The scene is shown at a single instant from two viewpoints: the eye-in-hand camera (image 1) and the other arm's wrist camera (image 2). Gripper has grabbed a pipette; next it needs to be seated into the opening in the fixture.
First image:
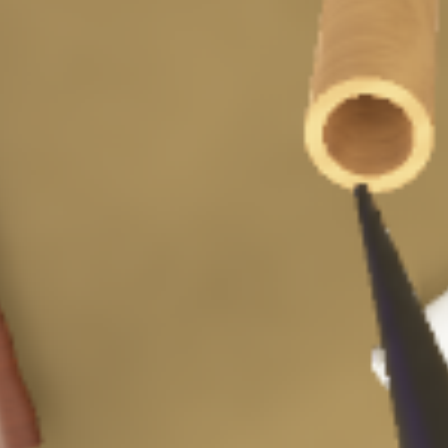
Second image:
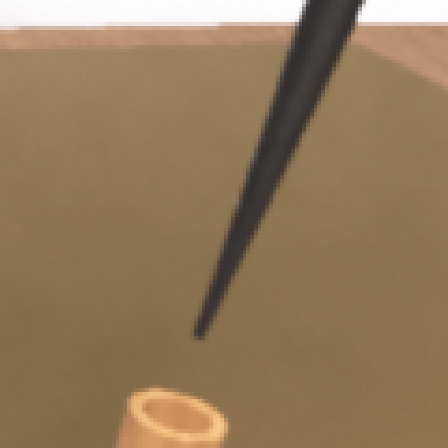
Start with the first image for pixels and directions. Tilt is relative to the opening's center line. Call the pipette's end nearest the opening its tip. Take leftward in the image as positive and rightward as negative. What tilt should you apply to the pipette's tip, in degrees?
-12.0°
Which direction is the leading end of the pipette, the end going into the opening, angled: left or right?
left
